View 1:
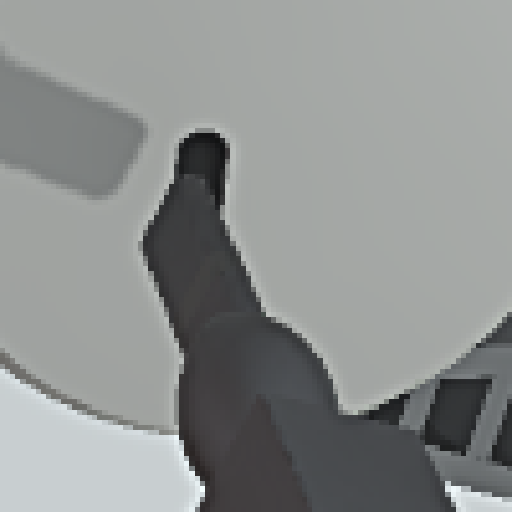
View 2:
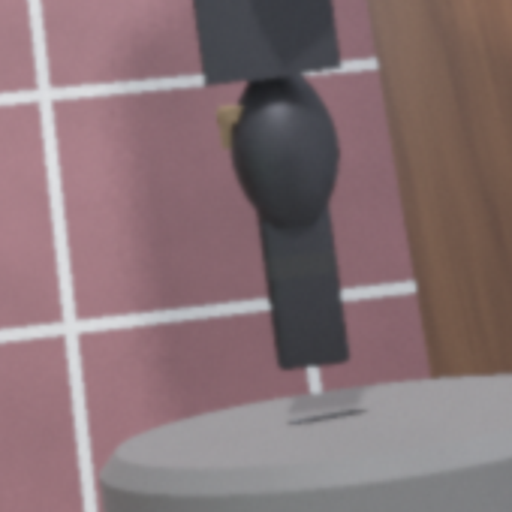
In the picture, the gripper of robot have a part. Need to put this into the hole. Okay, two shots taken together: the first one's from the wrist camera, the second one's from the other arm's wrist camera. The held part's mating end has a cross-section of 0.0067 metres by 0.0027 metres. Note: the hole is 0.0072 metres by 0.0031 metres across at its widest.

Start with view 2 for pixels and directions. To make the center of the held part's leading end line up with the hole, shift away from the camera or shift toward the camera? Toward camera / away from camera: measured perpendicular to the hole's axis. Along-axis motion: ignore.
Toward
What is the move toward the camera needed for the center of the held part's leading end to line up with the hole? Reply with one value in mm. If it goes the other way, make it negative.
+2
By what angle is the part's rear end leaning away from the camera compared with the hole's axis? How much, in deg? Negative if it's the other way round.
-8
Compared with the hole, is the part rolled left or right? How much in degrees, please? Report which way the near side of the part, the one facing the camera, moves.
Left, 20°
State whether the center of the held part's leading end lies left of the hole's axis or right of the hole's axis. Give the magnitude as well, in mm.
Left, 1 mm
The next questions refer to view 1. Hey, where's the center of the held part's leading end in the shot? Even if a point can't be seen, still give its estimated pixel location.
(173, 215)
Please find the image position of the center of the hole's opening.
(200, 180)
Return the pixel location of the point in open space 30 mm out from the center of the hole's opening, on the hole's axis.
(265, 476)
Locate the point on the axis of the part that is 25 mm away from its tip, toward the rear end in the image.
(283, 477)
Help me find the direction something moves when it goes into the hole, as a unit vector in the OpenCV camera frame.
[-0.08, -0.36, 0.93]
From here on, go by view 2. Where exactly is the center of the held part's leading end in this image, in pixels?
(314, 363)
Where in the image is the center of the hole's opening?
(328, 416)
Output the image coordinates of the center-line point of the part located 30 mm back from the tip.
(269, 38)
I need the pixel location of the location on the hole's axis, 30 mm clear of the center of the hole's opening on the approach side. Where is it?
(278, 85)
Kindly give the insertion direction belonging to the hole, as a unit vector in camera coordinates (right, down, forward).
[0.14, 0.98, -0.14]
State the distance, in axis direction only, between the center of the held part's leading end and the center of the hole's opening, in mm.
5 mm
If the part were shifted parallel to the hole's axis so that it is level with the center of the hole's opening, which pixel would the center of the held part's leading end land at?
(321, 414)
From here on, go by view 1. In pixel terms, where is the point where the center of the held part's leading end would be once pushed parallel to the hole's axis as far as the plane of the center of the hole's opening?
(166, 177)
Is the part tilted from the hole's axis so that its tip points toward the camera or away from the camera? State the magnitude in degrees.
Toward, 4°
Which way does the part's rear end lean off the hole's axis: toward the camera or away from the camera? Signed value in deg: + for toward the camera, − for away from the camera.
-4
